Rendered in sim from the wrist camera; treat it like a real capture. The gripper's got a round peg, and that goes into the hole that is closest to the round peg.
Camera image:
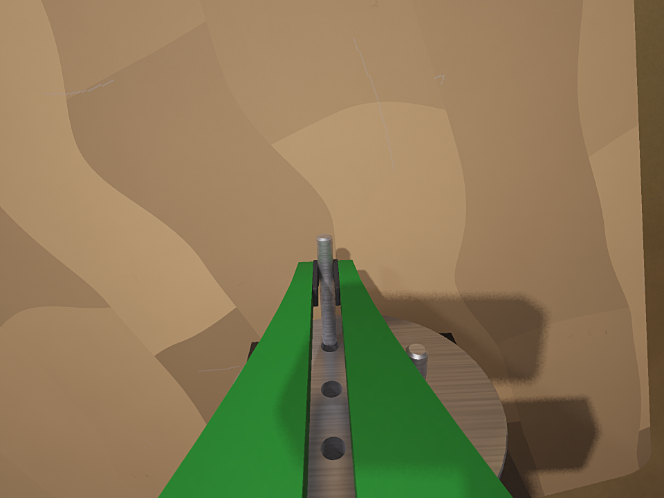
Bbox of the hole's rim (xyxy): [321, 339, 339, 352]
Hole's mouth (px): (330, 345)
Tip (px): (329, 342)
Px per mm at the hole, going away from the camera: 1.7
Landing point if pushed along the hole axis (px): (329, 344)
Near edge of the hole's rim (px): (330, 352)
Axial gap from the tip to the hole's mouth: 1 mm
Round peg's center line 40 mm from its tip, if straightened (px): (324, 249)
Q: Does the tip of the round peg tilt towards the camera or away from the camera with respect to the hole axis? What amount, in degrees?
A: 0°
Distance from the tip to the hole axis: 1 mm
